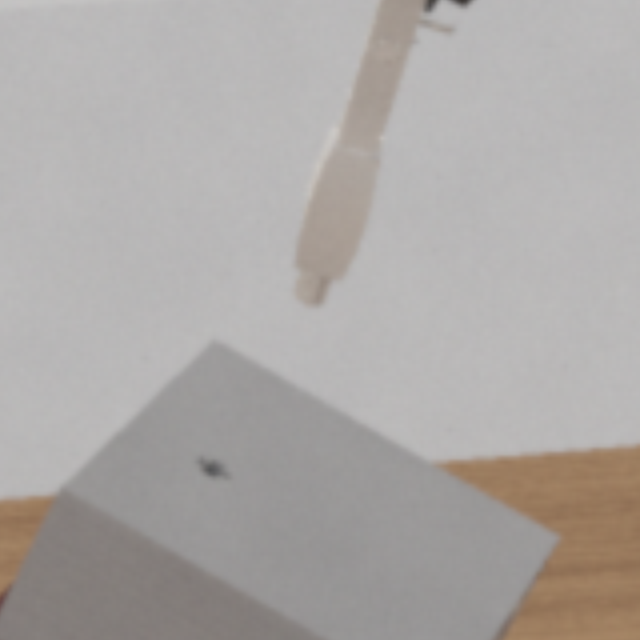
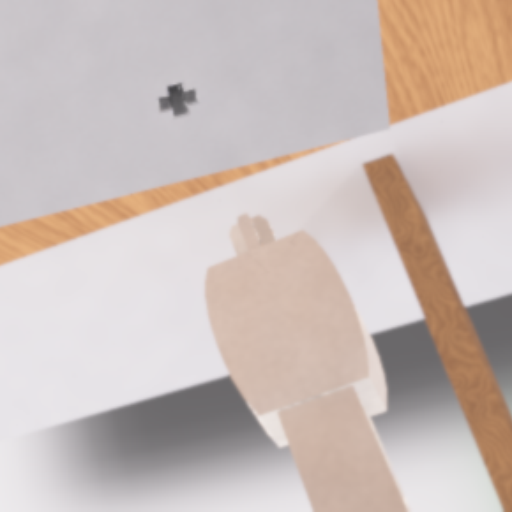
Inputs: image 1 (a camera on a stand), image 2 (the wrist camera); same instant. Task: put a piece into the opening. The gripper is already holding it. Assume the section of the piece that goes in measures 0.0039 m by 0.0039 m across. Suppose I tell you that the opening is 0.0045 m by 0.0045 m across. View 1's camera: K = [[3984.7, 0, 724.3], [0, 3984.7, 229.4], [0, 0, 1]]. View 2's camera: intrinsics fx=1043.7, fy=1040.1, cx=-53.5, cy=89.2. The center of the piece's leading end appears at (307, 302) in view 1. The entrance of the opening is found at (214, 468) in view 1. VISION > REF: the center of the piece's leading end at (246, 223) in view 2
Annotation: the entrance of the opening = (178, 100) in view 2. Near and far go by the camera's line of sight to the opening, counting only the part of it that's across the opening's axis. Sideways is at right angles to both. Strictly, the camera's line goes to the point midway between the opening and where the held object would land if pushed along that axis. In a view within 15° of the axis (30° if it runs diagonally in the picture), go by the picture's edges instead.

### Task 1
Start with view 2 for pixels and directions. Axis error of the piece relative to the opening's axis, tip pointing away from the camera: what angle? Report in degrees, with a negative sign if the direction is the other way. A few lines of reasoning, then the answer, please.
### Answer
If it were straight, the piece would be seen about 41° from end-on
It's seen about 50° from end-on
Its tail end leans 50 - 41 = 9° away from the camera, so its tip points towards the camera
So: -9
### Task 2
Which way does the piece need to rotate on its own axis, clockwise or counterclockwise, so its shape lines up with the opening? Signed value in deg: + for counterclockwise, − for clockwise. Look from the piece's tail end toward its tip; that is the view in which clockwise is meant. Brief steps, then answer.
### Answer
Across its tip, its midline runs from (233, 228) to (260, 217)
Matched to the opening, that would run from (232, 226) to (261, 219)
So it's rolled about 13° counterclockwise
So: -13
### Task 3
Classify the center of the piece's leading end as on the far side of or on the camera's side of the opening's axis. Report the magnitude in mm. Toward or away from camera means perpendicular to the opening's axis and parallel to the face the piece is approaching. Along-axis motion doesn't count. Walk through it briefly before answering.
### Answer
View 2: tip at (246, 223), opening at (178, 100)
View 1: tip at (307, 302), opening at (214, 468)
Let g be the gap along the axis, d the offset away from view 2's camera, and s the offset to the right in view 2
s ≈ 1.5 mm
In view 2 it looks 13.7 mm out along the axis: 0.55 g + 0.83 d - 0.01 s = 13.7
In view 1 it looks 22.6 mm out along the axis: 0.9 g - 0.02 d - 0.44 s = 22.6
Solving: g = 25.8 mm, d = -0.6 mm
So: 0.6 mm to the camera's side
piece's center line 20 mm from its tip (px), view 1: (354, 152)
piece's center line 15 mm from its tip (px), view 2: (296, 347)
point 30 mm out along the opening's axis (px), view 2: (245, 260)
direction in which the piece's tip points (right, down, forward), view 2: [-0.07, -0.63, 0.77]
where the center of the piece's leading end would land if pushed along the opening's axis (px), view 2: (188, 90)
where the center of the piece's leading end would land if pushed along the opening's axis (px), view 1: (218, 476)
